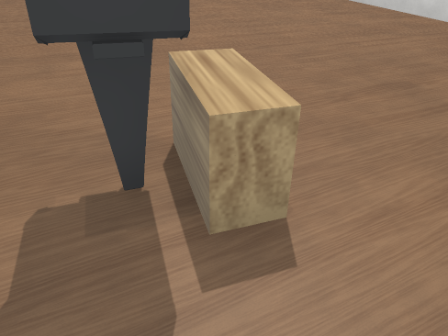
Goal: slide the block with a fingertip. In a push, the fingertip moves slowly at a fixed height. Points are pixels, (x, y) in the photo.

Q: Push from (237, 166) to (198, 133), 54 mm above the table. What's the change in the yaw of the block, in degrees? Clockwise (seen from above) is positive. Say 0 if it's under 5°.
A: 10
